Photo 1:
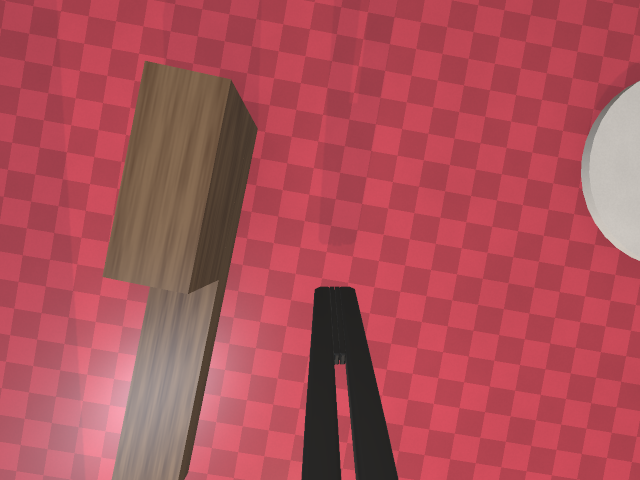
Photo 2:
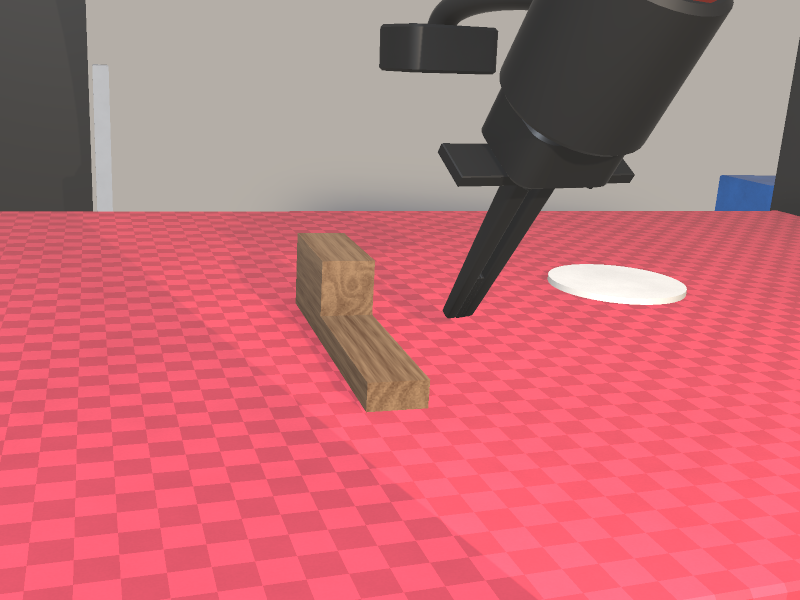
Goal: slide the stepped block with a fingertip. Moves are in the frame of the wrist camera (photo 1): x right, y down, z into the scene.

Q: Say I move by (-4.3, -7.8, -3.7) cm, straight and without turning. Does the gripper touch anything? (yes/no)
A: yes

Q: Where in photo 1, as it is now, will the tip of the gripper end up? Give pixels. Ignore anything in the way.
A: (195, 51)
